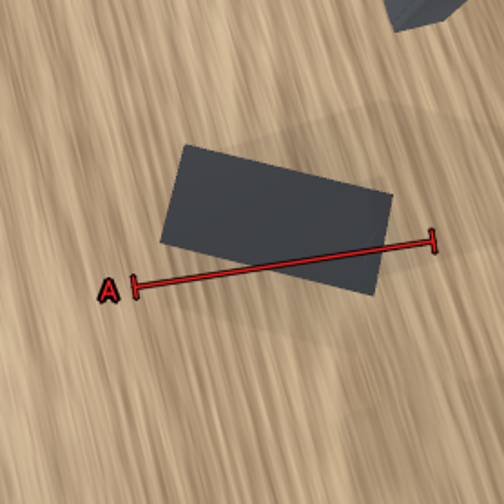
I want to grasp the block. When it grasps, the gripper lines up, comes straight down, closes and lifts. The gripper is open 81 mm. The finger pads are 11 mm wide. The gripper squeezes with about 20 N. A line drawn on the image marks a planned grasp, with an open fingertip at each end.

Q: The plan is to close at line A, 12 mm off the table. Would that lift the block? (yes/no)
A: no
